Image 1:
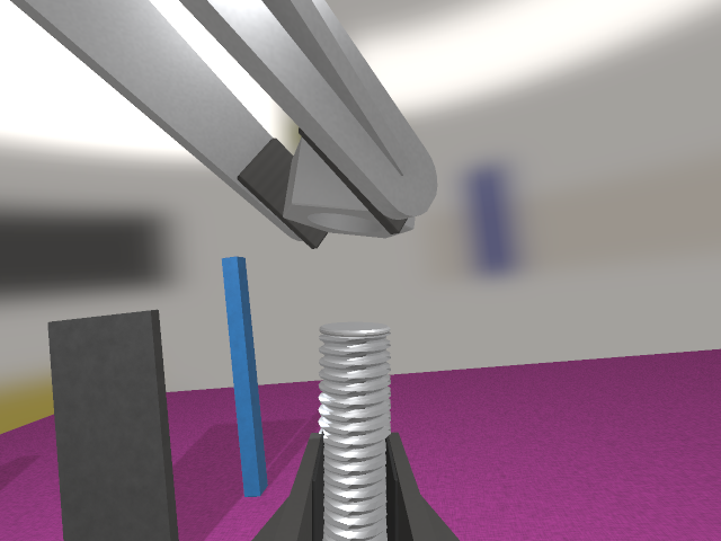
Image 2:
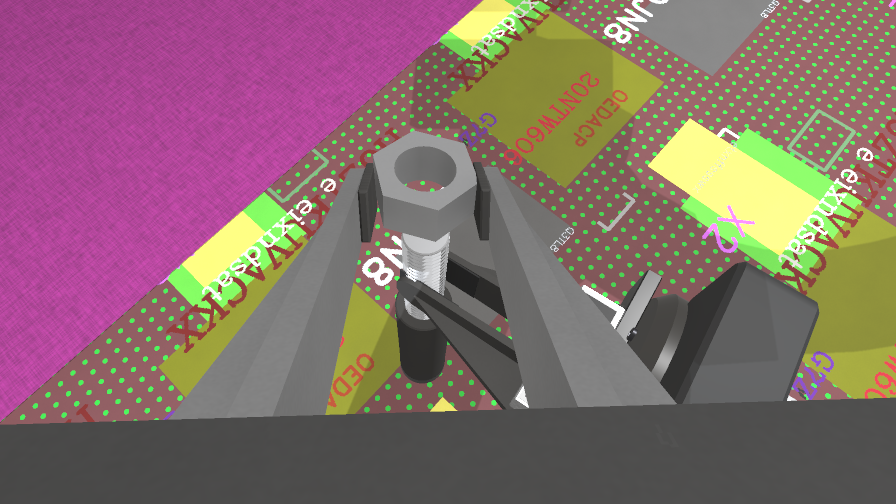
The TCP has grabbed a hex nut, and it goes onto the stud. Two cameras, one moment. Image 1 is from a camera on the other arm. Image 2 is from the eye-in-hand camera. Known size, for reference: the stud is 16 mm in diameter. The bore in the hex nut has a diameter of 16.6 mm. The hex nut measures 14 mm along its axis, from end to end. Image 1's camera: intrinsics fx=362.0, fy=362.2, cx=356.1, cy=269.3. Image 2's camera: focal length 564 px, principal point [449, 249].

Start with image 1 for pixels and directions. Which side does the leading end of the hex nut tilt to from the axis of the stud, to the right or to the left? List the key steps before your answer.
Leading end at [345, 223]
10 mm back along its center line: [351, 179]
If it were straight, that would be at [345, 178]
The difference has a component of 6.5 px to the right
At about 4.57 px/mm, that's 6.5 / 4.57 = 1.4 mm
Its back end leans asin(1.4 / 10) = 8° that way, so its leading end points to the left
=> Left
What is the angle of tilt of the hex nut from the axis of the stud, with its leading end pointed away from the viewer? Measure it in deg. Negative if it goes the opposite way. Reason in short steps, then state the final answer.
If it were straight, the hex nut would be seen about 99° from end-on
It's seen about 102° from end-on
Its back end leans 102 - 99 = 3° away from the viewer, so its leading end points toward the viewer
=> -3
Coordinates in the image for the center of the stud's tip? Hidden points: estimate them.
[354, 325]
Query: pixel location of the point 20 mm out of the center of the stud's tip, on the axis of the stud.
[354, 233]
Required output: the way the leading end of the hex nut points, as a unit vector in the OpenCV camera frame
[-0.14, 0.99, -0.08]
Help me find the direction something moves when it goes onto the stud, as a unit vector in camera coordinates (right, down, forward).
[0.00, 1.00, -0.03]
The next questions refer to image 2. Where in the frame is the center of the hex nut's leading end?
[423, 201]
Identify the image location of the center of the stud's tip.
[425, 233]
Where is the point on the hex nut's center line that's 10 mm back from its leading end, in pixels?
[424, 177]
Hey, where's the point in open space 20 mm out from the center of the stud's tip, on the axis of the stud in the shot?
[426, 200]
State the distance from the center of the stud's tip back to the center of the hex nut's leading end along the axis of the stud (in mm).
22.2 mm
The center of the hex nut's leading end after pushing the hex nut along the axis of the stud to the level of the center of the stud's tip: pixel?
[422, 238]
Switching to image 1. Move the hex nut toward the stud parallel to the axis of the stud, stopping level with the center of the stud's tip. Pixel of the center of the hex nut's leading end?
[345, 326]
